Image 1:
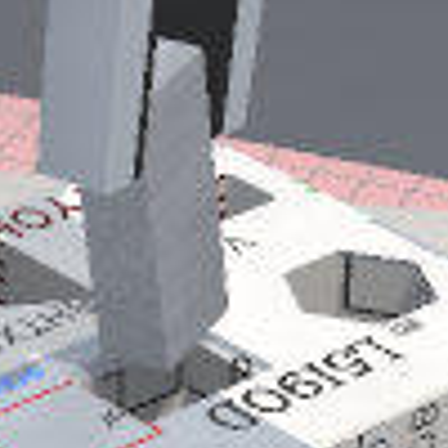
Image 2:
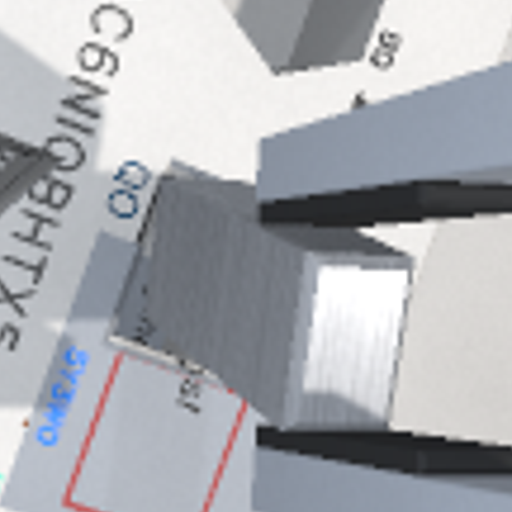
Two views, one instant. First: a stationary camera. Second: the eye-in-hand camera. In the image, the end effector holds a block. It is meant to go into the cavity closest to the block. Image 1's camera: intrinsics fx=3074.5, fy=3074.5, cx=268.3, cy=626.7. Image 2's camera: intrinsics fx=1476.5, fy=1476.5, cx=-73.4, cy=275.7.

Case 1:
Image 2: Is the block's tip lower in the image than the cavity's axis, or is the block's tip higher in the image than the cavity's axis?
higher
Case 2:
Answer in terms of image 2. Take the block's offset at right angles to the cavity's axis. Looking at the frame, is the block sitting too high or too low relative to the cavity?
Too high
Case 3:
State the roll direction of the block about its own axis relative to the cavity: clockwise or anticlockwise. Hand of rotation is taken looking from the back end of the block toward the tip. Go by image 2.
anticlockwise
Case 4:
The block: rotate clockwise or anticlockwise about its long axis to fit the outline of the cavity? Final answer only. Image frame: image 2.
clockwise
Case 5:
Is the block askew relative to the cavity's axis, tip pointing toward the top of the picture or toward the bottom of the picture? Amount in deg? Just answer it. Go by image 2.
8° up
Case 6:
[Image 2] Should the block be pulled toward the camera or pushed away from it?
pushed
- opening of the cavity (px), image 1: (168, 370)
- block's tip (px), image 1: (166, 338)
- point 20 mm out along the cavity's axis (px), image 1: (170, 220)
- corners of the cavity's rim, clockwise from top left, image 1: (76, 374), (187, 327), (258, 366), (147, 415)
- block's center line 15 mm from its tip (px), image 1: (153, 232)
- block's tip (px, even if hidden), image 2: (192, 247)
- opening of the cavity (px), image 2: (200, 276)
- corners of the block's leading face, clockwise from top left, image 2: (165, 184), (234, 188), (218, 308), (151, 306)
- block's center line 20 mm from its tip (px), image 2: (267, 294)
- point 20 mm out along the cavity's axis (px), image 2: (289, 298)
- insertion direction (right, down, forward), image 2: [-0.23, -0.10, 0.97]
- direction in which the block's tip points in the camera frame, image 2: [-0.17, -0.23, 0.96]
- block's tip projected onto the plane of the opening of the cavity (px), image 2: (183, 245)
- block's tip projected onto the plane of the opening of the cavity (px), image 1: (166, 355)
